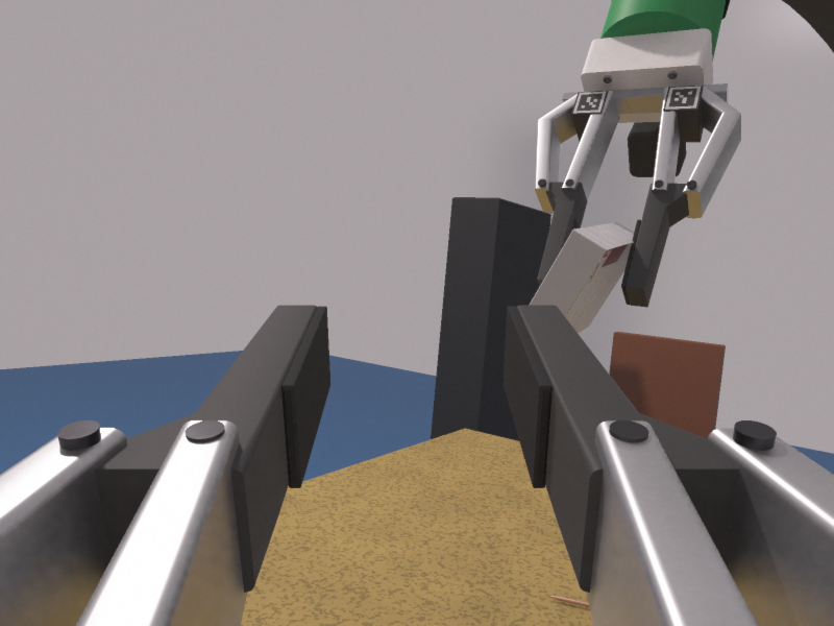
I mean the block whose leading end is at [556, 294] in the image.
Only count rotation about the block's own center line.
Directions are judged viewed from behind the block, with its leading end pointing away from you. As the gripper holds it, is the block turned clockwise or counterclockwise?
Counterclockwise
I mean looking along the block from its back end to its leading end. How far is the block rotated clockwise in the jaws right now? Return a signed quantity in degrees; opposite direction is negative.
-28
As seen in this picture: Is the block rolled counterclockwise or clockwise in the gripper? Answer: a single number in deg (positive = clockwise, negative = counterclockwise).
28
